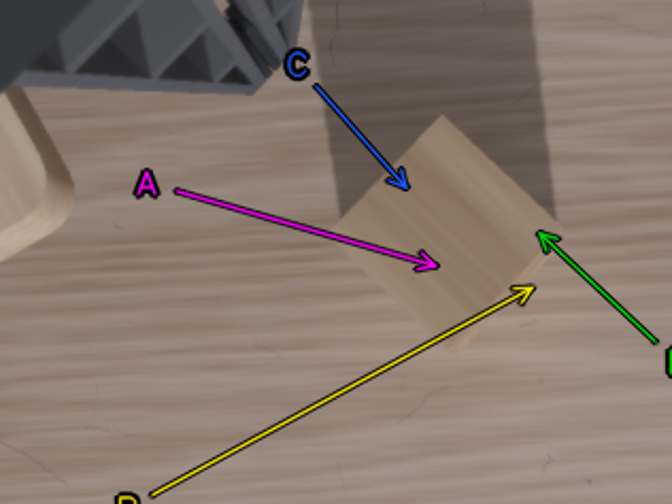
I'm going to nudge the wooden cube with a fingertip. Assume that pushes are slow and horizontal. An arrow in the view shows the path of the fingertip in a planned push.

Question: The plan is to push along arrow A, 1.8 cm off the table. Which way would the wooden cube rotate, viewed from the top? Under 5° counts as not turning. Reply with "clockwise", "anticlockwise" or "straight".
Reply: anticlockwise
